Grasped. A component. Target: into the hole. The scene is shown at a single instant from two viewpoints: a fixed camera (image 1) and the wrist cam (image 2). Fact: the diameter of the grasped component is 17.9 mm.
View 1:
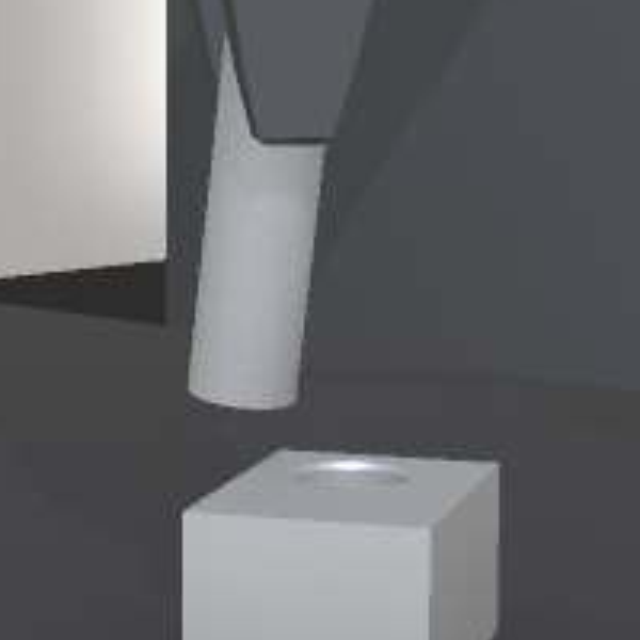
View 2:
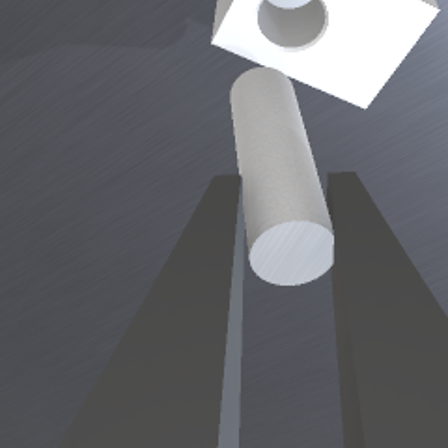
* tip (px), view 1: (241, 393)
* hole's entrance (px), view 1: (350, 474)
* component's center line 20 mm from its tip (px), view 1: (254, 276)
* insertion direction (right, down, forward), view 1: [-0.01, 0.99, 0.12]
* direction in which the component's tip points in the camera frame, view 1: [-0.11, 0.97, 0.22]
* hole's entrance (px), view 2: (291, 20)
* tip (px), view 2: (262, 95)
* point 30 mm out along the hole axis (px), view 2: (294, 81)
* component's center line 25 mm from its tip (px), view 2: (272, 146)
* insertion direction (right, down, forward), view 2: [-0.01, -0.63, 0.78]
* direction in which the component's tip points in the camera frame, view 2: [-0.12, -0.56, 0.82]
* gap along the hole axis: 12.5 mm
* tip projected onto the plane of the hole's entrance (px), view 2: (262, 70)
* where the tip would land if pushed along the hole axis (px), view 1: (241, 467)
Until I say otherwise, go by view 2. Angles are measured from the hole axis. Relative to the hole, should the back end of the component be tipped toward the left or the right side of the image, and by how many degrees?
Toward the left side, 6.6 degrees
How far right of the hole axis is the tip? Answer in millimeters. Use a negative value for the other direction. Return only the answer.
-8.5
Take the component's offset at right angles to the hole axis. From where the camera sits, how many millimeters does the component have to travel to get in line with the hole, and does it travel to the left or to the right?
8.5 mm, to the right
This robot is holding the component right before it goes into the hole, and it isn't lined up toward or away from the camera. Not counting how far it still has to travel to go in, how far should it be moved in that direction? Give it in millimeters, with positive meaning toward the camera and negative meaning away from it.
+16.7 mm
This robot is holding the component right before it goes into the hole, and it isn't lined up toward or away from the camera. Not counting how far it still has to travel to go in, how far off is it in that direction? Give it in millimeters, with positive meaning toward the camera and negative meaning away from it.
-16.7 mm
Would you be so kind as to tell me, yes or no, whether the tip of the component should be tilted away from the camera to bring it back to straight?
No
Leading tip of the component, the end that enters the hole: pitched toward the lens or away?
Away
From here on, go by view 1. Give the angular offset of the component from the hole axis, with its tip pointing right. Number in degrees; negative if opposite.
-6.0
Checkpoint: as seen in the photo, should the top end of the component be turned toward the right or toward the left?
left
